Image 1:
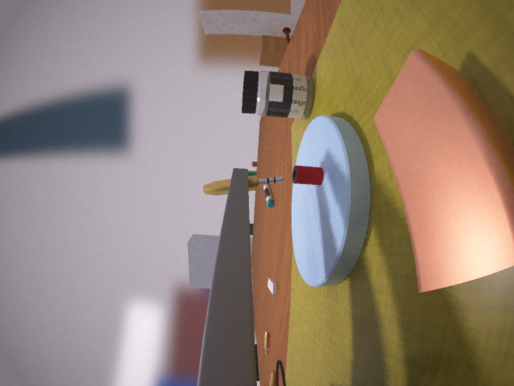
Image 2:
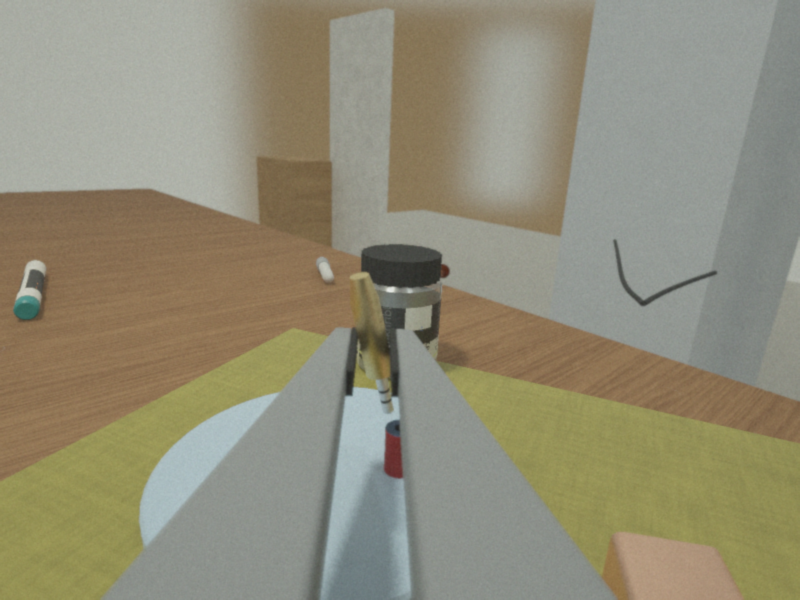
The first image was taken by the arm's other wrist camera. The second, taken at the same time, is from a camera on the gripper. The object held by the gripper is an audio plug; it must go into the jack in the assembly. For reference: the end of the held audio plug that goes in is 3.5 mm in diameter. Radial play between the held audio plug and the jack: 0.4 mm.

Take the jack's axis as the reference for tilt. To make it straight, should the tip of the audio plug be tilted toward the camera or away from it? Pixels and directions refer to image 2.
The tip should be tilted 3.4° toward the camera.
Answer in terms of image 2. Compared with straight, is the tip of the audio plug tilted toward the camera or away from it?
The tip is tilted 3.4° away from the camera.
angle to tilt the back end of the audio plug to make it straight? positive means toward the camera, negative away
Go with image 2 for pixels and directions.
-3.4°
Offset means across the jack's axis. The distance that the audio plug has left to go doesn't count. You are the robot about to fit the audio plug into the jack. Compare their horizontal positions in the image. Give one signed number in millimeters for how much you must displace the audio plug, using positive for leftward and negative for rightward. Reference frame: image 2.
-4.1 mm
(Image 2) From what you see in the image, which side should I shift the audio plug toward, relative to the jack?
The right
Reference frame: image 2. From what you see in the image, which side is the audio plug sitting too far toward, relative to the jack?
The left
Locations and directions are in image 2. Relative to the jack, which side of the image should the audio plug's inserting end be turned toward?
Left
